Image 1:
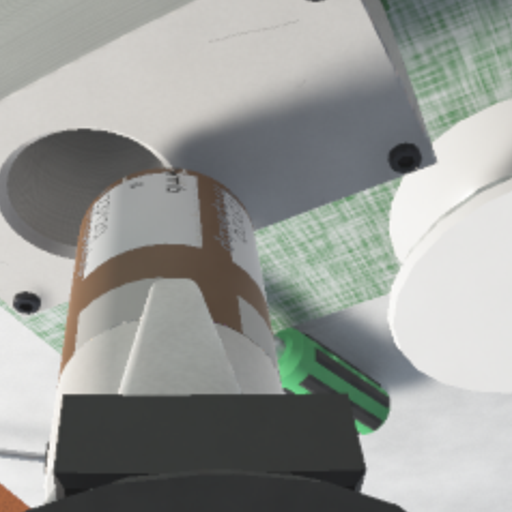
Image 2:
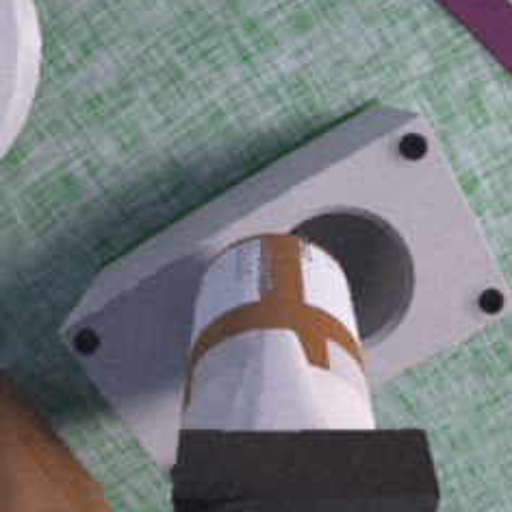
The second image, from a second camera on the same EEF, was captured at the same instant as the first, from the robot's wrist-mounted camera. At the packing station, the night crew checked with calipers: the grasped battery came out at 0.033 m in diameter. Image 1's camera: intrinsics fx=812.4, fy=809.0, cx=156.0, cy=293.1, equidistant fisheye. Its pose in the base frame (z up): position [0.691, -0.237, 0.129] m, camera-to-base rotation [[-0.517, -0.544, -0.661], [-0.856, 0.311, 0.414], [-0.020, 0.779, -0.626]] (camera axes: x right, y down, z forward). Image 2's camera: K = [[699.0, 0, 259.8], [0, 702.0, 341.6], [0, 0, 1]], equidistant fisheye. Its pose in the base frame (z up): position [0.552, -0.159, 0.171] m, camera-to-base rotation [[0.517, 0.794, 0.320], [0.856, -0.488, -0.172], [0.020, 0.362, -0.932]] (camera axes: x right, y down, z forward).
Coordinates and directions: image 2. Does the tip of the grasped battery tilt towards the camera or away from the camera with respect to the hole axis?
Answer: towards

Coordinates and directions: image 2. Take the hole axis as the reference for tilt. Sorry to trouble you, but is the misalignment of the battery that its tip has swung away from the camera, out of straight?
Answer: No

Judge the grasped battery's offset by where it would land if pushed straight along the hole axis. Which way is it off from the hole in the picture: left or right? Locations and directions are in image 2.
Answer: Left

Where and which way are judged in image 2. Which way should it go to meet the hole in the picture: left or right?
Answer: Right
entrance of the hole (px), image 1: x=88, y=199
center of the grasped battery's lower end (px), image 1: x=166, y=244
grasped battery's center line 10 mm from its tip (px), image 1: x=167, y=274
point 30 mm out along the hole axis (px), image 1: x=76, y=320
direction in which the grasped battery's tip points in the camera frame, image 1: [0.00, -0.59, 0.81]
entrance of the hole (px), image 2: x=337, y=283
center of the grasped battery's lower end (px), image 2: x=273, y=299
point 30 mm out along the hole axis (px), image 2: x=356, y=327
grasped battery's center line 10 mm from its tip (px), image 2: x=274, y=325
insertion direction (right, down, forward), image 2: [-0.02, -0.36, 0.93]
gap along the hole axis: 11.8 mm
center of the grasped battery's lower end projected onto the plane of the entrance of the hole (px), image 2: x=271, y=284
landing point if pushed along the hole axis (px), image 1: x=167, y=200
